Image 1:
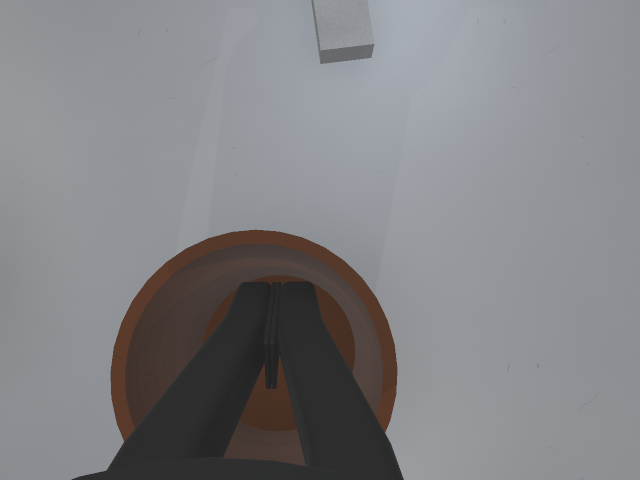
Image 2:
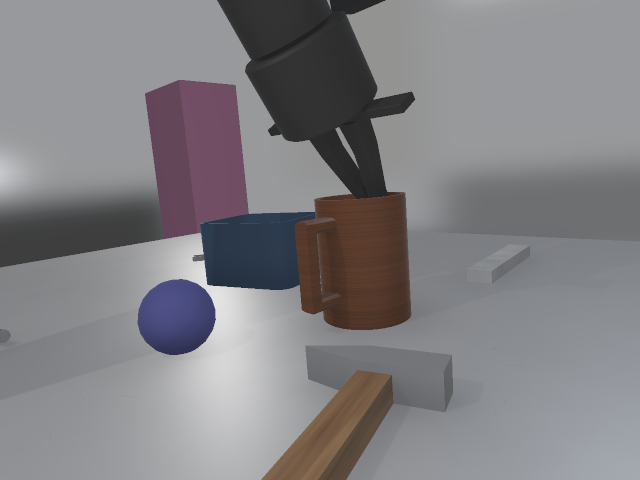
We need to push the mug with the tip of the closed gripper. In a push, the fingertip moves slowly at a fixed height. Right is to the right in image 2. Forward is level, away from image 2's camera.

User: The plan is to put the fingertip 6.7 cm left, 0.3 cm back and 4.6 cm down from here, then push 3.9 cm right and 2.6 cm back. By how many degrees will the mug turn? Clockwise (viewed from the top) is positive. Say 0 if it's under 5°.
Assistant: -36
